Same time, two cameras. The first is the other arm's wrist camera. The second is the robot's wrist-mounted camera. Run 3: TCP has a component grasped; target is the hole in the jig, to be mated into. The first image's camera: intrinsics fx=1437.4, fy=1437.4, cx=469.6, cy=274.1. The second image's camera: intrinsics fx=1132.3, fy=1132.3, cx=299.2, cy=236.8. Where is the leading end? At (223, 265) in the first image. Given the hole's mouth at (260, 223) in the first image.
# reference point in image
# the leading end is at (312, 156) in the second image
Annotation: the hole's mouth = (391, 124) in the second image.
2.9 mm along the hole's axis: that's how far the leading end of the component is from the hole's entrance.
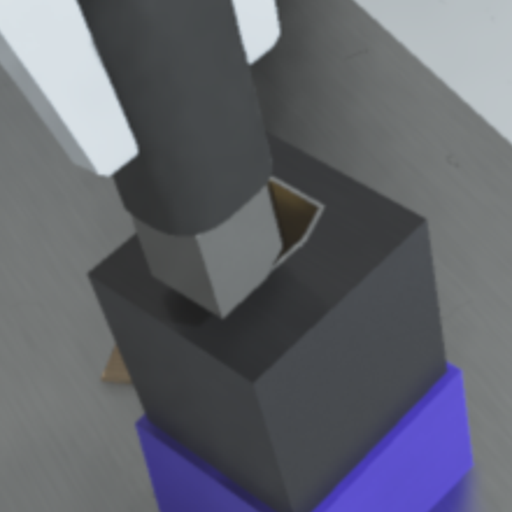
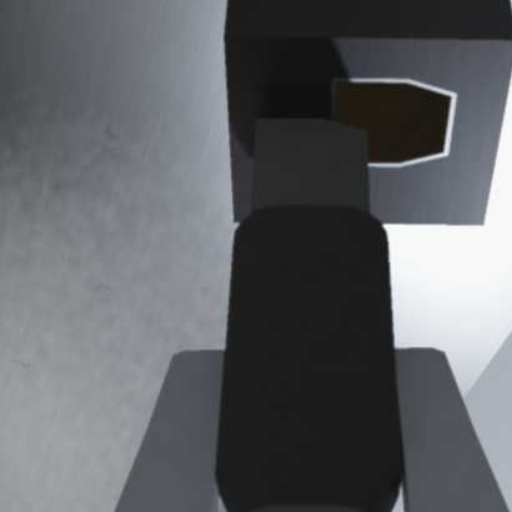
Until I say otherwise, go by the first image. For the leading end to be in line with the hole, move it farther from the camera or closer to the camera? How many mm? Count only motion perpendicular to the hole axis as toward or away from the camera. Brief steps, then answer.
The first image: leading end at (223, 265), hole at (260, 223)
The second image: leading end at (312, 156), hole at (391, 124)
Let g be the gap along the axis, d the offset away from the first image's camera, and s the offset to the right in the first image
s ≈ -7.0 mm
In the first image it looks -4.5 mm out along the axis: 0.7 g + 0.71 d + 0.02 s = -4.5
In the second image it looks 3.7 mm out along the axis: 0.67 g - 0.57 d + 0.48 s = 3.7
Solving: g = 2.9 mm, d = -9.0 mm
Answer: Farther, 9.0 mm
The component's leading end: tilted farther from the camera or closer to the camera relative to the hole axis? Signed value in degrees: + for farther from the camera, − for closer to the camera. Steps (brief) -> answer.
Leading end at (223, 265)
30 mm back along its center line: (177, 113)
If it were straight, that would be at (177, 113)
The difference has a component of 0.0 px farther from the camera
At about 5.07 px/mm, that's 0.0 / 5.07 = 0.0 mm
Its back end leans asin(0.0 / 30) = 0° that way
Answer: 0
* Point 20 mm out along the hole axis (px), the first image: (235, 128)
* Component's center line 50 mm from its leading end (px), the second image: (308, 475)
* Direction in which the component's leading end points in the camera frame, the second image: [0.01, -0.74, 0.67]
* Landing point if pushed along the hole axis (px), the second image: (312, 142)
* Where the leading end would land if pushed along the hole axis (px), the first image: (227, 278)
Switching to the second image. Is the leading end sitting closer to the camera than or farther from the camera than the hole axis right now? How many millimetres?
Farther, 2.9 mm
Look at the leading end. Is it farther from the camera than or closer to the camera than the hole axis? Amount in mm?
Farther, 2.9 mm
